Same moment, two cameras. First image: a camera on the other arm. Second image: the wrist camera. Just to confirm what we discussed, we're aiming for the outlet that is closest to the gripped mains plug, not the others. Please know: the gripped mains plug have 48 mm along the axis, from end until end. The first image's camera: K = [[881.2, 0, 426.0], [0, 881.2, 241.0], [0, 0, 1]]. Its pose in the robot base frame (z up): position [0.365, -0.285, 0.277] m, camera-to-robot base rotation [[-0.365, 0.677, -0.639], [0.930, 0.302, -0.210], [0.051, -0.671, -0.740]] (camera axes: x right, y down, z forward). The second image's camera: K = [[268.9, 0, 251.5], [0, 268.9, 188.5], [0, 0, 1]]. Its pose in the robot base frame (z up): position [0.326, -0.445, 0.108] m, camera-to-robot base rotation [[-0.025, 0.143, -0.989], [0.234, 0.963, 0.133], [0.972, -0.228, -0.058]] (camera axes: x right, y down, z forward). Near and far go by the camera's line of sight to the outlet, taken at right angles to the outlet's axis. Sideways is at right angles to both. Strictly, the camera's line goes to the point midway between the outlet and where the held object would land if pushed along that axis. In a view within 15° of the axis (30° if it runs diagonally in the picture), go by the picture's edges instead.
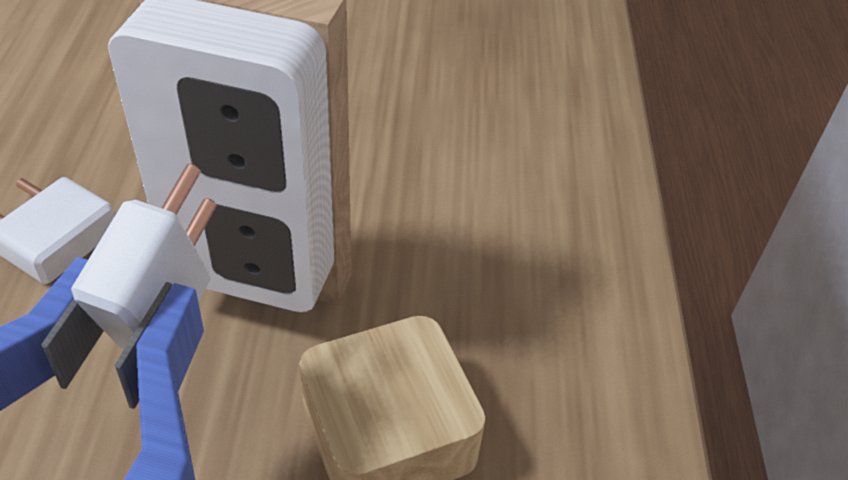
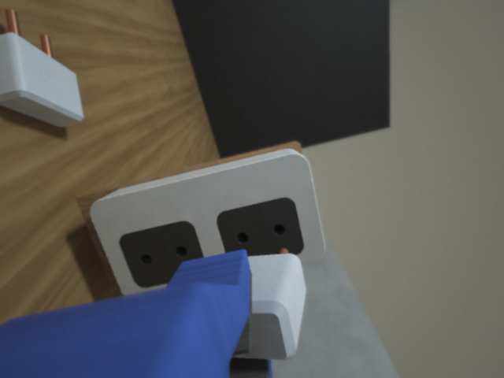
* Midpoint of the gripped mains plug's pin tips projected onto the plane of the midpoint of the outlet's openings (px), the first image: (232, 138)
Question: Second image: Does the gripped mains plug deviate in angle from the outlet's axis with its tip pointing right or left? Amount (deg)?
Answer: Right, 16°
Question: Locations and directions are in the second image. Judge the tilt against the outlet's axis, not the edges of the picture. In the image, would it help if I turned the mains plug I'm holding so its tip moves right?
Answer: No
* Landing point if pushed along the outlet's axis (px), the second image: (260, 233)
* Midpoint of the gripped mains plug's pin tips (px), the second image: (261, 254)
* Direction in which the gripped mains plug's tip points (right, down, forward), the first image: [0.35, -0.84, 0.42]
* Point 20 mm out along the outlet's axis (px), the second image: (262, 253)
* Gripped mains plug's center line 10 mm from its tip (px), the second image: (255, 265)
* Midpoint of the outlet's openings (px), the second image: (260, 234)
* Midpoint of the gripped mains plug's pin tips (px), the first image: (202, 184)
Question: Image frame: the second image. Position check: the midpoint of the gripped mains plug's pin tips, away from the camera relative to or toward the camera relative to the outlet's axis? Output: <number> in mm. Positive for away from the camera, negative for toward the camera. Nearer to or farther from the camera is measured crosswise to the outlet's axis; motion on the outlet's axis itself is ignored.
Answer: 0
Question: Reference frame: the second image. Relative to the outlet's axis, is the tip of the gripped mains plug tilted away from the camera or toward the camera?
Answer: Away
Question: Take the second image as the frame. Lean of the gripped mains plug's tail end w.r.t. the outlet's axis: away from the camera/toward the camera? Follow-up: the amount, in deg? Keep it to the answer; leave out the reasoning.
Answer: Toward, 3°
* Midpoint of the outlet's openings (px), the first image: (233, 138)
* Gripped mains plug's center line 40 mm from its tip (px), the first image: (133, 306)
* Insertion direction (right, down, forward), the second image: [0.00, -0.25, 0.97]
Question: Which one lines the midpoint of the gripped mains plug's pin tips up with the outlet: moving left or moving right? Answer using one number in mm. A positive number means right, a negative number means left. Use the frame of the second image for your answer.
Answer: 0
